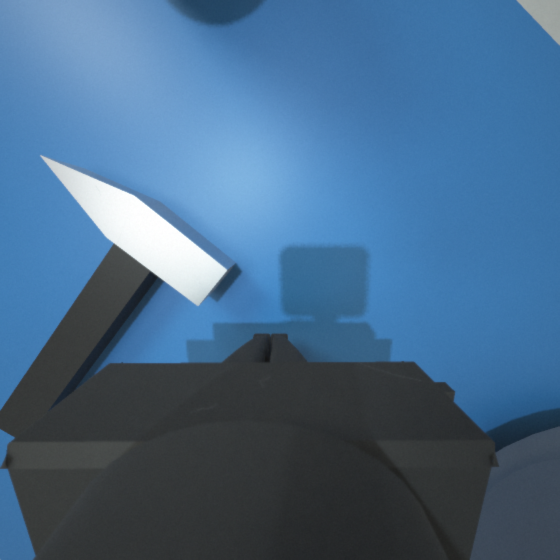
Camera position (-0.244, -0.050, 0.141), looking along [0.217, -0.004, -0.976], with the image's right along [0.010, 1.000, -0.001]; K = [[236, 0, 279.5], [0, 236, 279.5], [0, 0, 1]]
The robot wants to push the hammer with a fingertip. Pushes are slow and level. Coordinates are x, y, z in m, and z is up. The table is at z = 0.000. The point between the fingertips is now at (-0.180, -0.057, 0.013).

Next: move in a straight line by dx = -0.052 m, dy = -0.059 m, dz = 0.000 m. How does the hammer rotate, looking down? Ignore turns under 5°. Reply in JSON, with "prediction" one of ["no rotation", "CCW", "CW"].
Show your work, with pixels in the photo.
The push goes from (270, 340) to (159, 251).
In the photo, it goes mostly left.
The center of mass is at (152, 248).
The push's line passes through the center of mass.
Pushing left, through the center of mass, slides it with almost no turn.
Answer: {"prediction": "no rotation"}
